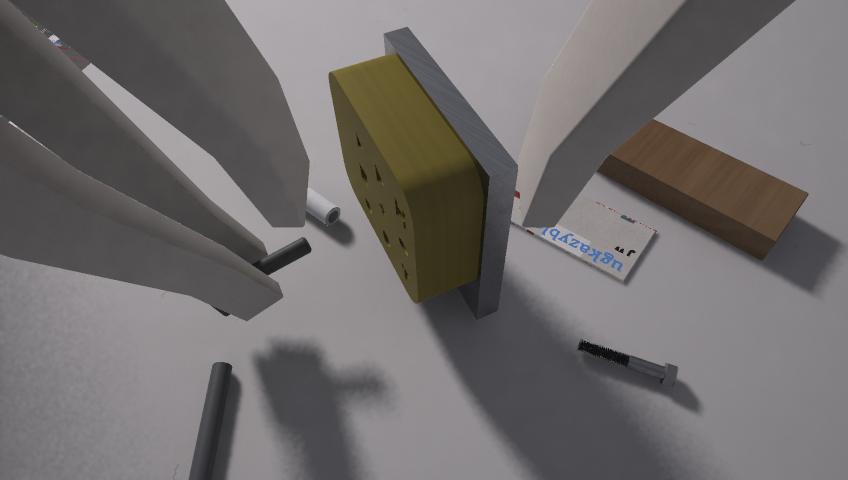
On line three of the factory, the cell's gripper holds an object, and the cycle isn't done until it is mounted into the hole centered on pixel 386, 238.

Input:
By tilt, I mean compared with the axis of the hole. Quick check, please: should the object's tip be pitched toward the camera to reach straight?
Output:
No
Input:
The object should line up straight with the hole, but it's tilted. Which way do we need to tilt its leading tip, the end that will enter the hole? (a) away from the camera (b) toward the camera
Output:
a
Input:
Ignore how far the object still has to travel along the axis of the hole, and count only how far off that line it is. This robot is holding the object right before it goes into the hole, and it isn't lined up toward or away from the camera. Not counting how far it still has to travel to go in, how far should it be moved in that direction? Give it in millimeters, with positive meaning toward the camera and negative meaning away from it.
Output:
+4.7 mm
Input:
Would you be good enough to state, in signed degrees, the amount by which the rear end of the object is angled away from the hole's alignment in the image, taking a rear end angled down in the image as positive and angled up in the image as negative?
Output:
+8°
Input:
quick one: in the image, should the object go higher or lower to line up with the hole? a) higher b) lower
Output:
b
